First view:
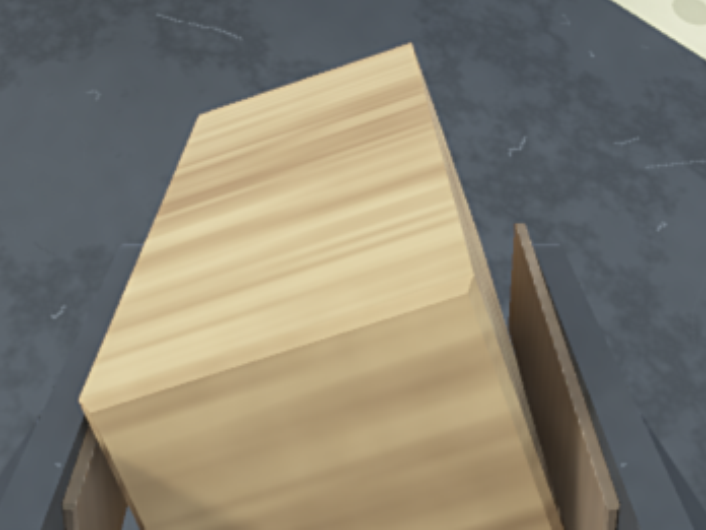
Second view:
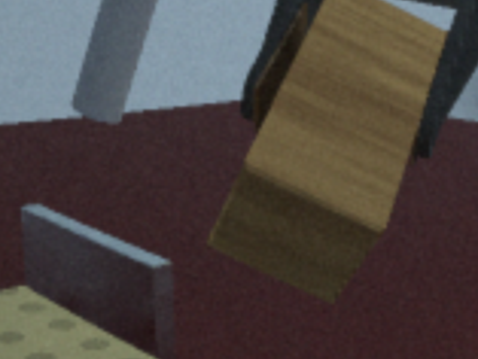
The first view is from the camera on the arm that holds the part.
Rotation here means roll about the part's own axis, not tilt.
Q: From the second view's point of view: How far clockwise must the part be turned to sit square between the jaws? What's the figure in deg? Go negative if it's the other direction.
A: -19
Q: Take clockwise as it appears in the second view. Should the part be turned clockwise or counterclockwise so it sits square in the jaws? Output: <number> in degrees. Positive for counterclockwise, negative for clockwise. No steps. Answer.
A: 19
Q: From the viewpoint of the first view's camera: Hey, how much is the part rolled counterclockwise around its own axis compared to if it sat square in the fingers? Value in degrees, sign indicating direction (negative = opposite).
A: 19
